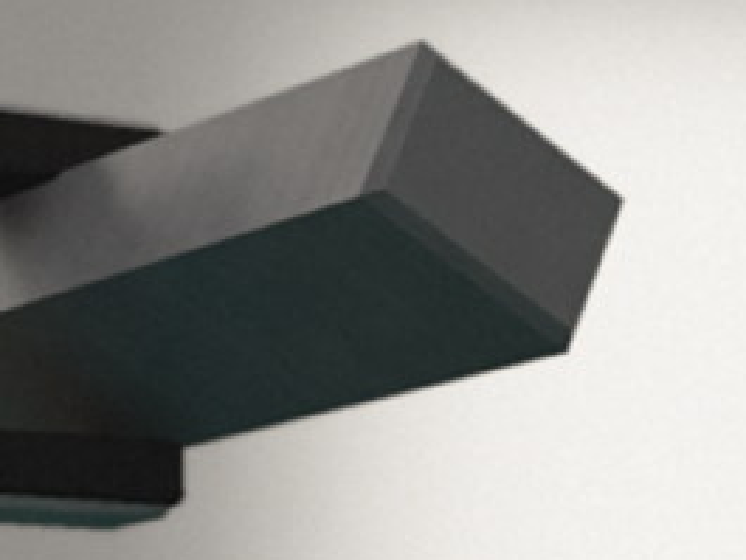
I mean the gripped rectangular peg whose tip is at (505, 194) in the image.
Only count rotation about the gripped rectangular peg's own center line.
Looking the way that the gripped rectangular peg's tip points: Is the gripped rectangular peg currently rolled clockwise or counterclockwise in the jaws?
Counterclockwise
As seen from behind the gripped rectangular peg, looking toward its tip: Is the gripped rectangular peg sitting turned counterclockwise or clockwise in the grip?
Counterclockwise
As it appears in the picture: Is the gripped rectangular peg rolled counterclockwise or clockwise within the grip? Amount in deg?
Clockwise, 27°
